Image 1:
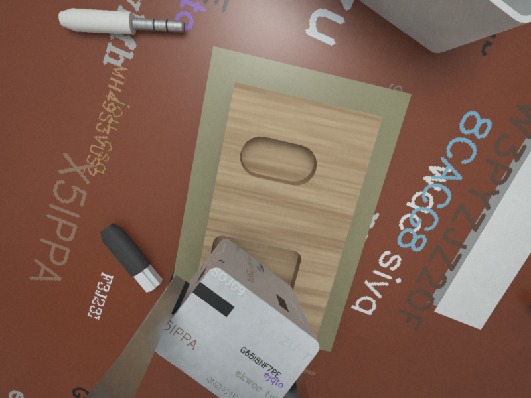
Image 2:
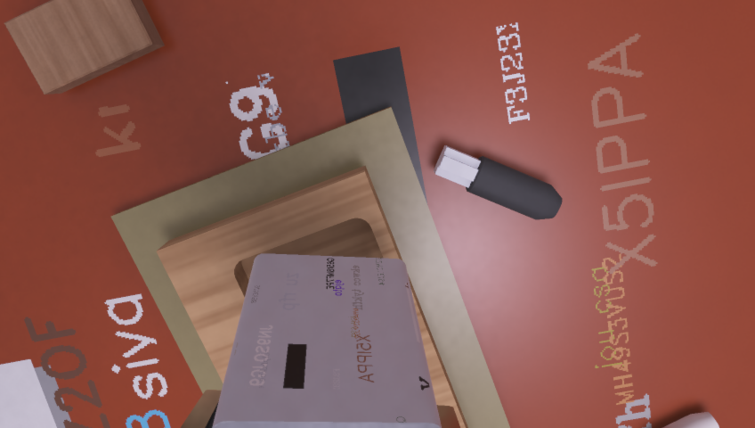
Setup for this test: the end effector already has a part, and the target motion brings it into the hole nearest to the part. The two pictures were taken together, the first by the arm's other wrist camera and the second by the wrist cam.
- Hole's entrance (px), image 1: (251, 274)
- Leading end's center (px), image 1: (239, 289)
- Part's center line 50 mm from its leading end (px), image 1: (238, 322)
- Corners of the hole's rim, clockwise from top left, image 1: (214, 234), (303, 252), (287, 312), (202, 295)
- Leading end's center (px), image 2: (328, 302)
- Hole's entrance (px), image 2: (318, 289)
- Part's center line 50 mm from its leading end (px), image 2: (327, 408)
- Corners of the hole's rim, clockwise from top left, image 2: (229, 264), (365, 213), (405, 313), (274, 359)
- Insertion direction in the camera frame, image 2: [0.00, -0.24, 0.97]
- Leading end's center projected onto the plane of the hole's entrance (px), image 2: (332, 281)
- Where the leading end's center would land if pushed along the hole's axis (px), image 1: (241, 273)
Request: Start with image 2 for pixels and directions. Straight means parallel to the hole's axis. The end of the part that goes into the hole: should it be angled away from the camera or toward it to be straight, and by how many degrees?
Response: Away from the camera, 10.9°
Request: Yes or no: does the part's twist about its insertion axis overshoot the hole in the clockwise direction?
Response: Yes
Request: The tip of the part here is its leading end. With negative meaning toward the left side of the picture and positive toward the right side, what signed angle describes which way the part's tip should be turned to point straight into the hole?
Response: +6.4°
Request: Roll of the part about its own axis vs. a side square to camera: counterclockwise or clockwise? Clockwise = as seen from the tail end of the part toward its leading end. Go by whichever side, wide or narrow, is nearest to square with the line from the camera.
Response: Clockwise
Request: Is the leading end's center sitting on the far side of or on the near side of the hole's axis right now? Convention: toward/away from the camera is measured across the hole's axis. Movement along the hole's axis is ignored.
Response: Near side
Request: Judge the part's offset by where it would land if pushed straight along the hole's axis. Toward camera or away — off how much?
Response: 4 mm toward the camera.
